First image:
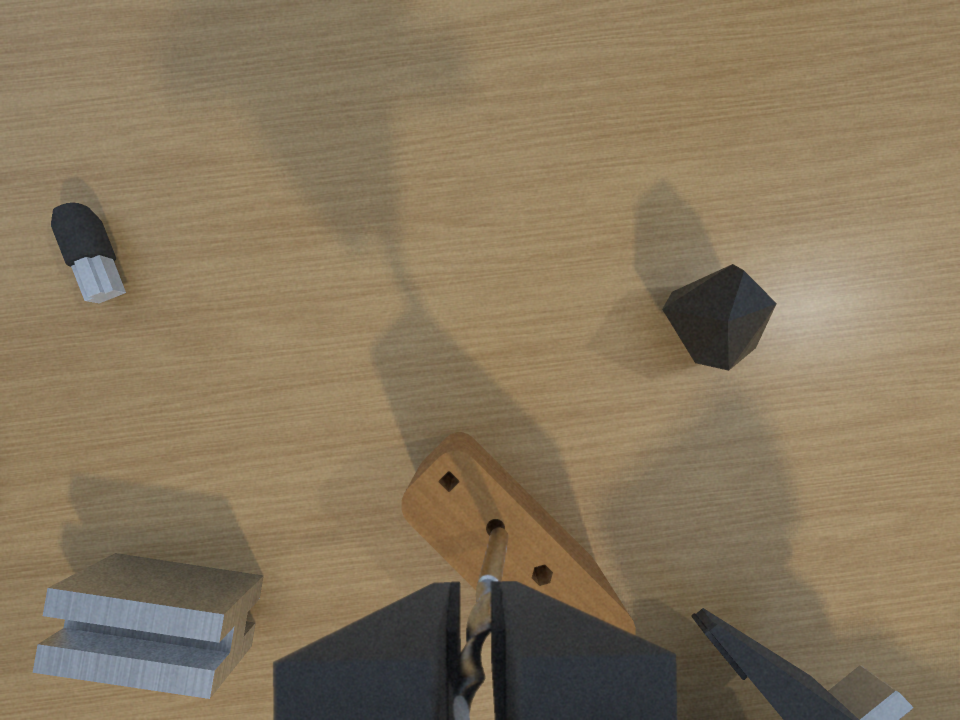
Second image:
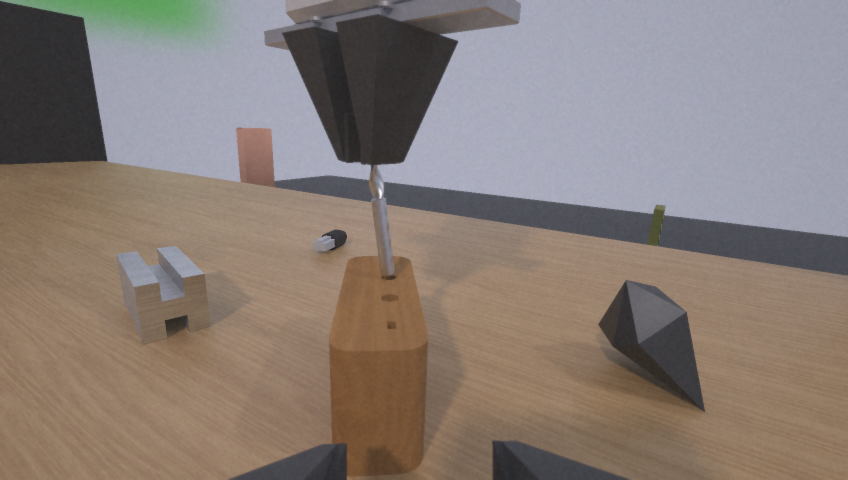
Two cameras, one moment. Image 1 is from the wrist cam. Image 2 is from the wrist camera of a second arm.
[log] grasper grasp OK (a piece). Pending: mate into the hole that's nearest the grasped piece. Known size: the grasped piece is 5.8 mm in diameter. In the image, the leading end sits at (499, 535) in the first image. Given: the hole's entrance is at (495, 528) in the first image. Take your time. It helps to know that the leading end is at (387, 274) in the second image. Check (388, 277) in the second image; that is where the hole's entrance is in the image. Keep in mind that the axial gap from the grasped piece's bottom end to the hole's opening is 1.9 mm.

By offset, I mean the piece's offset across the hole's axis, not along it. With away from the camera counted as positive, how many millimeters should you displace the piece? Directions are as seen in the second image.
2.0 mm
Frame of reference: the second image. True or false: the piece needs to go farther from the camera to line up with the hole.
True
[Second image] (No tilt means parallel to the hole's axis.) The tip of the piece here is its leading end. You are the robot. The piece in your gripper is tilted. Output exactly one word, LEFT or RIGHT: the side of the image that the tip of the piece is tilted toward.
RIGHT
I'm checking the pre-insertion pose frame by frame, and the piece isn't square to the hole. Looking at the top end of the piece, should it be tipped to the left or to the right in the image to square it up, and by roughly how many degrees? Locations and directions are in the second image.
To the right, about 8°
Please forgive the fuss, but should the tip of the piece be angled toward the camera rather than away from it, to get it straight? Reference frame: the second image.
No
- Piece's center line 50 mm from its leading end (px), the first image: (477, 636)
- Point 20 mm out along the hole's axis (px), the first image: (499, 554)
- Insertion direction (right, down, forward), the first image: [-0.02, 0.02, 1.00]
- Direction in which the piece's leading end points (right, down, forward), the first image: [0.13, -0.02, 0.99]
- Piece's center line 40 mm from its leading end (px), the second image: (375, 175)
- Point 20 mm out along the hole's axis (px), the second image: (389, 230)
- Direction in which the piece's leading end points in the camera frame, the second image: [0.10, 0.97, 0.20]
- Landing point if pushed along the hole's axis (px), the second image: (387, 279)
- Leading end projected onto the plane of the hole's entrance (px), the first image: (499, 533)
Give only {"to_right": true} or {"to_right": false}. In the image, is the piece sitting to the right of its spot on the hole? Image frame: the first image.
{"to_right": true}
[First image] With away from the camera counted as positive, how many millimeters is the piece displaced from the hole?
1.8 mm
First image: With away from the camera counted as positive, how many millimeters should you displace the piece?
-1.8 mm
